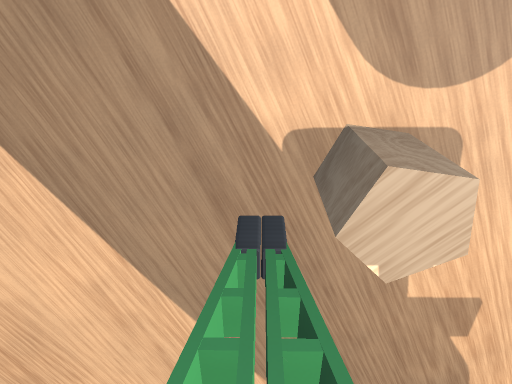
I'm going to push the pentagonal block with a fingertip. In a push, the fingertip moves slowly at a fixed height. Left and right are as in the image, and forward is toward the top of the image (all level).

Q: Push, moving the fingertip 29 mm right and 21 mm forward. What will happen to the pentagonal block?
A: It slides, and turns clockwise by about 30° (seen from above).

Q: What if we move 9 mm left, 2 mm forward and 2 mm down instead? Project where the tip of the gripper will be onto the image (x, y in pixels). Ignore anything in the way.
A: (237, 221)

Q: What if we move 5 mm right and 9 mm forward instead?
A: (274, 207)

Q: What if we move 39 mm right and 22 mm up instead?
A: (391, 270)
